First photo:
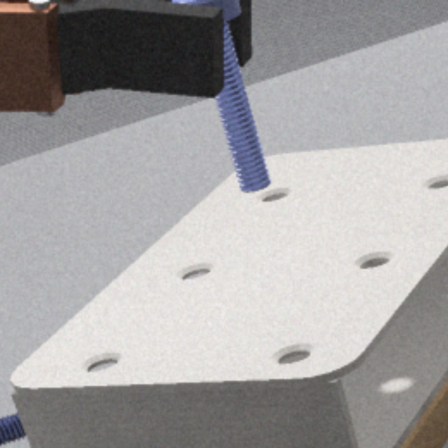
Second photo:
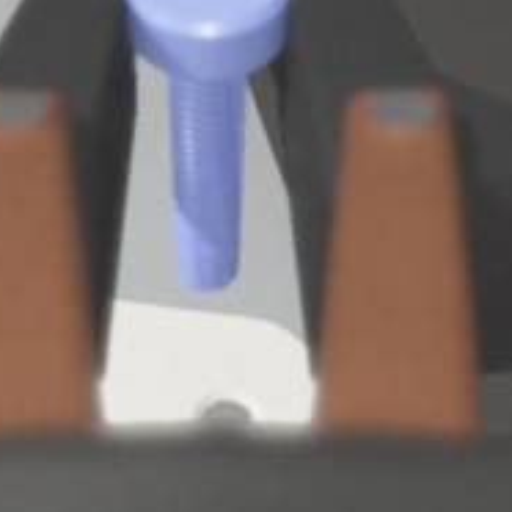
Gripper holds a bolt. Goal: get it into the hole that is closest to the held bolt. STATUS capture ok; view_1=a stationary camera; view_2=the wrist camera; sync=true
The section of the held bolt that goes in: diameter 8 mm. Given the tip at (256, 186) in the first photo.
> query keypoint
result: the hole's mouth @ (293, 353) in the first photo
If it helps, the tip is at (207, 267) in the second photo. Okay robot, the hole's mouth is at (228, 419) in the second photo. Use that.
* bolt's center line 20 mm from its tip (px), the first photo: (234, 107)
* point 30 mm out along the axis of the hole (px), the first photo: (262, 244)
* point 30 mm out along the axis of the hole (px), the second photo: (231, 328)
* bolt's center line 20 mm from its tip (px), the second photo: (207, 167)
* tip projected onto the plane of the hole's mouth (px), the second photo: (207, 412)
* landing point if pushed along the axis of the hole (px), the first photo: (300, 347)

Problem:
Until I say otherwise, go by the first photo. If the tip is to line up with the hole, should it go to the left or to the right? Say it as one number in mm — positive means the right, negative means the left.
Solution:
-2.3

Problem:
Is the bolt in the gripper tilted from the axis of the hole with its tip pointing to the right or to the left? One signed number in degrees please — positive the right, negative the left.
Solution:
0

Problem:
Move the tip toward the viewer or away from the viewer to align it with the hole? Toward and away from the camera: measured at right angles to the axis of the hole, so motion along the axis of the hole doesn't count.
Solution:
toward

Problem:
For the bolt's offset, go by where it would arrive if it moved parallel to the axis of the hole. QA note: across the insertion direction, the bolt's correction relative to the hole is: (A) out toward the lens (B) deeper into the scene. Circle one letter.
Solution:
A

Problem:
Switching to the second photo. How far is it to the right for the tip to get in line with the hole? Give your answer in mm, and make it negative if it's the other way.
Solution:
+3.3

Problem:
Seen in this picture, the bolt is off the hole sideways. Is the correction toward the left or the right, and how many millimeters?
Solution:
Toward the right, 3.3 mm

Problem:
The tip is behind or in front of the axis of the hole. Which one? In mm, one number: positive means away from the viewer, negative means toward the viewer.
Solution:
+1.1
